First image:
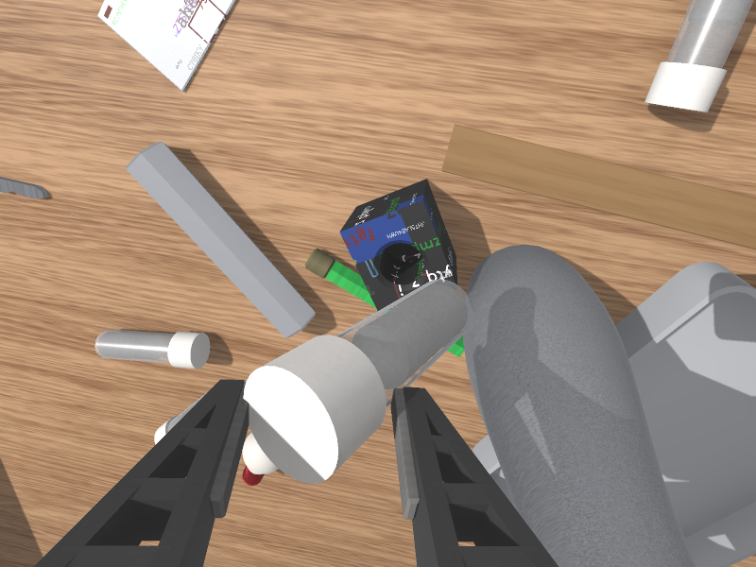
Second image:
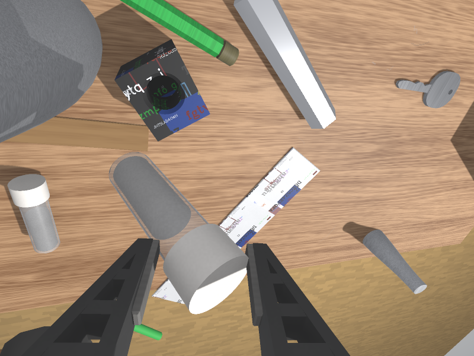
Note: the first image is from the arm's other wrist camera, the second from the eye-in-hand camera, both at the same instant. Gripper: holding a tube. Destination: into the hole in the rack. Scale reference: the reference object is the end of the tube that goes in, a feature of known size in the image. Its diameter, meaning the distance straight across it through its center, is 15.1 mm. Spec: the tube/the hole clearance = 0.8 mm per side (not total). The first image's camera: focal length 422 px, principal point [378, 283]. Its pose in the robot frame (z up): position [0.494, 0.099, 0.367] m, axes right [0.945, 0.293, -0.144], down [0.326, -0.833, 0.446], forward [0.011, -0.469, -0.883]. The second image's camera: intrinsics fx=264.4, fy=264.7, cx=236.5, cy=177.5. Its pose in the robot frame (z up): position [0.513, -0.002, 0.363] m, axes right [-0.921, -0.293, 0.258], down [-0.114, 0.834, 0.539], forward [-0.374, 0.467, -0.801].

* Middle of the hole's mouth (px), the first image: [400, 266]
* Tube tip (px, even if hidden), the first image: [445, 308]
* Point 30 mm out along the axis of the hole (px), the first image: [391, 307]
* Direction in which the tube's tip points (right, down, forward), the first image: [0.54, -0.26, 0.80]
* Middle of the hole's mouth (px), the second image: [164, 94]
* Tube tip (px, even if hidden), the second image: [130, 169]
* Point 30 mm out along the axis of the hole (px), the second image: [167, 115]
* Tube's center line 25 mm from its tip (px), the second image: [164, 212]
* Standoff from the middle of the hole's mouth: 48 mm
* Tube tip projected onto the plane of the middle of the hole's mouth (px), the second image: [136, 119]
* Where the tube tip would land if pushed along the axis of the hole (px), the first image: [445, 238]
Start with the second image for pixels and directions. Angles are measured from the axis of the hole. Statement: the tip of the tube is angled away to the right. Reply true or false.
false
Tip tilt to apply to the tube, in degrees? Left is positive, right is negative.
-26°
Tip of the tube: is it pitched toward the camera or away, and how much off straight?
Toward, 3°
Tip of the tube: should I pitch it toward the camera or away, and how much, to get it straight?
Away, 3°
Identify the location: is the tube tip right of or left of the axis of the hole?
Left
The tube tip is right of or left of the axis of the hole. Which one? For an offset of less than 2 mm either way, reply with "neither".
Left
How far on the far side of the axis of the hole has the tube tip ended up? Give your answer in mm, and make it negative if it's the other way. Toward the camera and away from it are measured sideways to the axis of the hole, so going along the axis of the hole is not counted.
14
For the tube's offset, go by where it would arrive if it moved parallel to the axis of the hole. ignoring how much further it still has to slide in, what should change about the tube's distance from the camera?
make it closer
